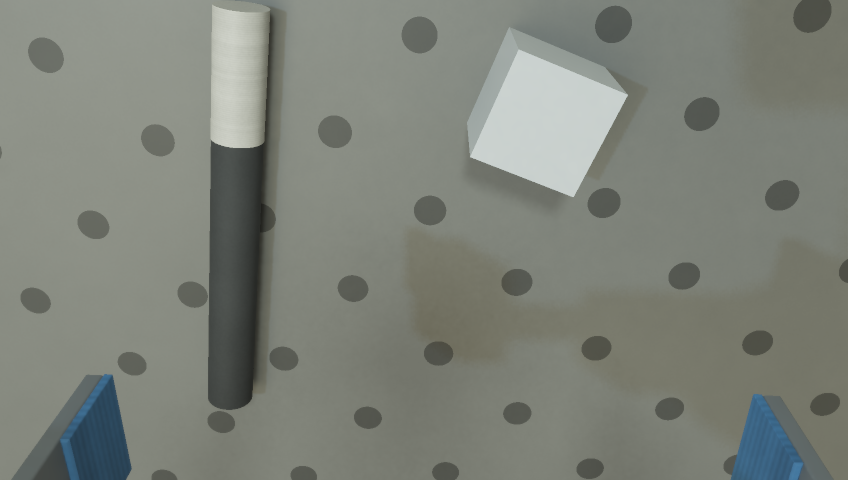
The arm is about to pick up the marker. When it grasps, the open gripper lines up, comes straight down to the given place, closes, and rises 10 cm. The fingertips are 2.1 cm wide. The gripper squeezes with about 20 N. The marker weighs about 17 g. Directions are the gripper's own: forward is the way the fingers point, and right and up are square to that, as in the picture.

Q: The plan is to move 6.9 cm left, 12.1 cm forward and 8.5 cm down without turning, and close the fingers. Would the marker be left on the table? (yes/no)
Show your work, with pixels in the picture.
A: Open fingertips: (101, 380) and (387, 389)
Their height above the table: 0.5 cm
Way in: clear.
The fingers overlap it by 1.1 cm from their tips.
Width at the pads: 1.6 cm
Once gripped, the pads press on it head-on.
Weight: about 17 g
Center of mass: (235, 224), 6.6 cm horizontally from the middle of where it's gripped
The pads can hold that.
Answer: no
